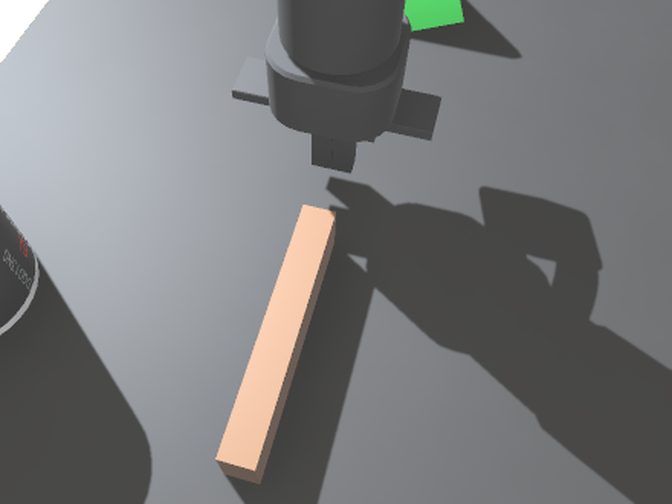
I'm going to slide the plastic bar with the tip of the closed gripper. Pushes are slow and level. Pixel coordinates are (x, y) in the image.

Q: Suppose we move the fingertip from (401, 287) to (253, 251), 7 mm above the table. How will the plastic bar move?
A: It slides, and turns counterclockwise by about 35° (seen from above).
